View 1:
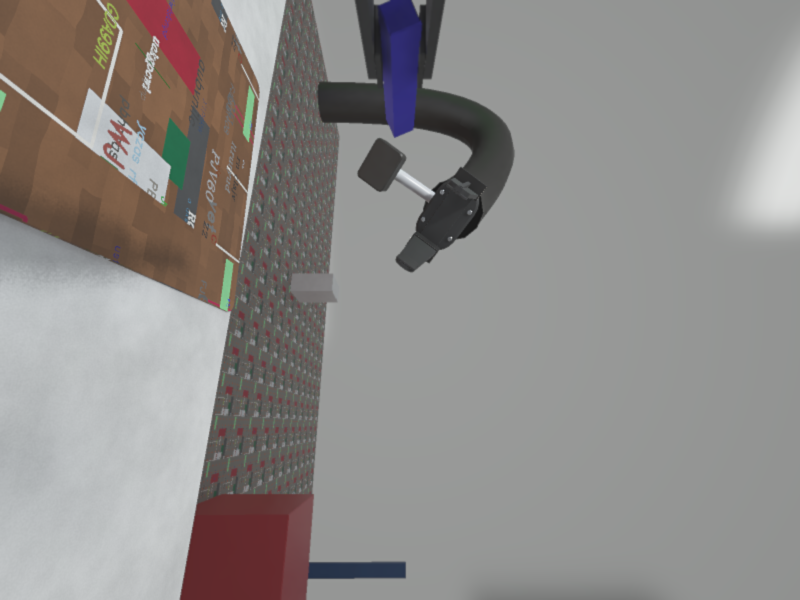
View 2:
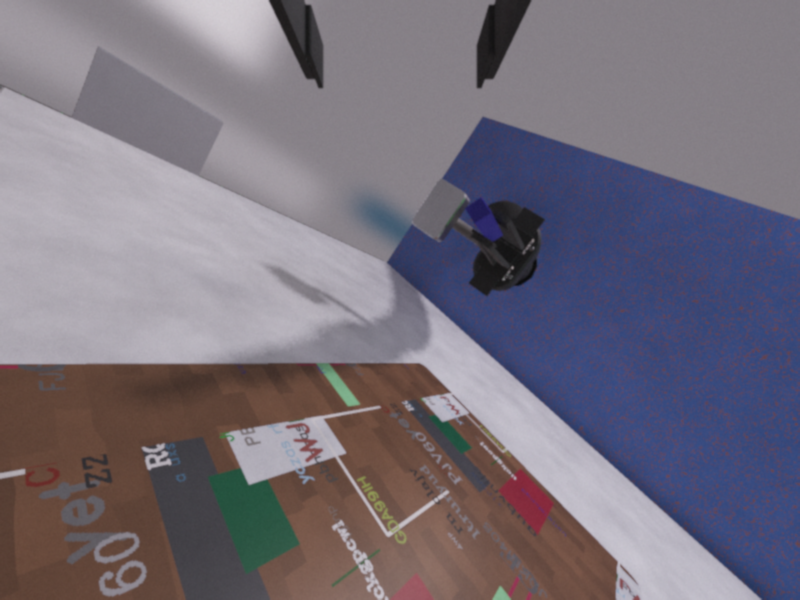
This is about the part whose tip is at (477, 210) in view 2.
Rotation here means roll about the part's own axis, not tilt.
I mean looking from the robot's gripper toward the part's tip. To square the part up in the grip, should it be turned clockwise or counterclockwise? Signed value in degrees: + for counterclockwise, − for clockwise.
-22.7
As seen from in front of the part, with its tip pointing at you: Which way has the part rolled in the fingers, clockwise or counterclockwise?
Clockwise
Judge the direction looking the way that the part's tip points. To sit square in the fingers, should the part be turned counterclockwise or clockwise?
Clockwise
